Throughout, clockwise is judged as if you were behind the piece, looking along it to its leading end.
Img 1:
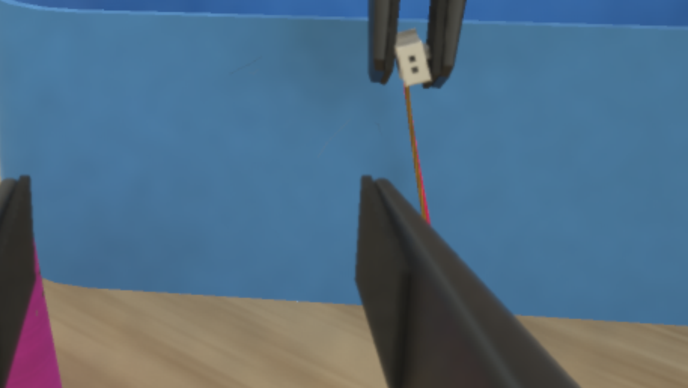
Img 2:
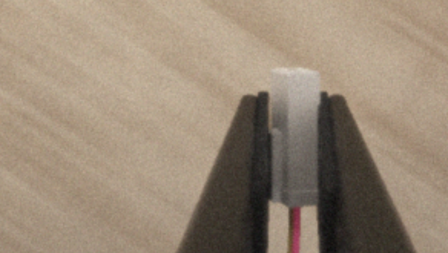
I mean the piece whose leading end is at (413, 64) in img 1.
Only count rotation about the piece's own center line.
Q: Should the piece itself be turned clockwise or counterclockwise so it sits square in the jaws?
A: Counterclockwise

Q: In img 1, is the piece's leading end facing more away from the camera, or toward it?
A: Toward

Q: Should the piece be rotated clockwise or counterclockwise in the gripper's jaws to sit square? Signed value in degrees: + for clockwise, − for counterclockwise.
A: -20
